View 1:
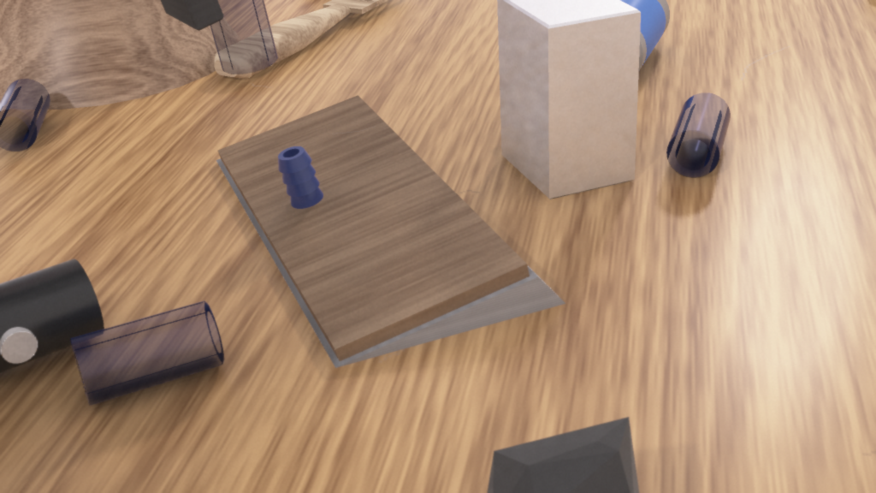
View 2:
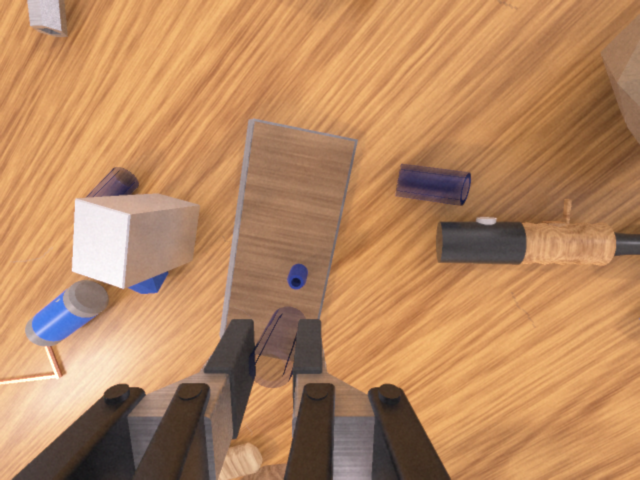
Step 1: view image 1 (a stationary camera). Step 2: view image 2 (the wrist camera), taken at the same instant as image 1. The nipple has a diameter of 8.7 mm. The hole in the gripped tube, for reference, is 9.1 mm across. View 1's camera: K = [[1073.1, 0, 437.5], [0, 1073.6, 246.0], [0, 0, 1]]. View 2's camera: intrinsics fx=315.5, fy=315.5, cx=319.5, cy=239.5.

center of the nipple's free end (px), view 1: [291, 153]
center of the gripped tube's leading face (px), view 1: [250, 63]
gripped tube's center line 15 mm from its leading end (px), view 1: [234, 4]
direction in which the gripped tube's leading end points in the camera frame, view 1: [0.16, 0.85, 0.51]
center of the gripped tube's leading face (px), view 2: [289, 323]
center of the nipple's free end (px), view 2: [295, 282]
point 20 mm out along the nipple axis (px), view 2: [290, 301]
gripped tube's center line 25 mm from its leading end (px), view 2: [271, 363]
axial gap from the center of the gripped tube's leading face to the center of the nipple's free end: 22.6 mm
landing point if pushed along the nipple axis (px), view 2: [295, 298]
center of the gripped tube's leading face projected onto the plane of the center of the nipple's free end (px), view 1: [278, 143]

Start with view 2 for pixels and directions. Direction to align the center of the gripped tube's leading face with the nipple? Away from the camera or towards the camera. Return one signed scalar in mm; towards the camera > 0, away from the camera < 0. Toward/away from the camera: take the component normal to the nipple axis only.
7.6

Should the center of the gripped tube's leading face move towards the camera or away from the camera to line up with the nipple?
towards

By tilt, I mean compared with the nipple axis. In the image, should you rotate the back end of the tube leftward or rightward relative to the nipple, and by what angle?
Rightward, 4°

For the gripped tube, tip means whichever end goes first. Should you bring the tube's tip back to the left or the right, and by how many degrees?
The left, 4°

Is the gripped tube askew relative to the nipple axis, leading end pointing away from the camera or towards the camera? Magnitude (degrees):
towards, 1 degree

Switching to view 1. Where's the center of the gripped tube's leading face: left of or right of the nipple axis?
left

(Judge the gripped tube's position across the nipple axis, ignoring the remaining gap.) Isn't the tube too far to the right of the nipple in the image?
No
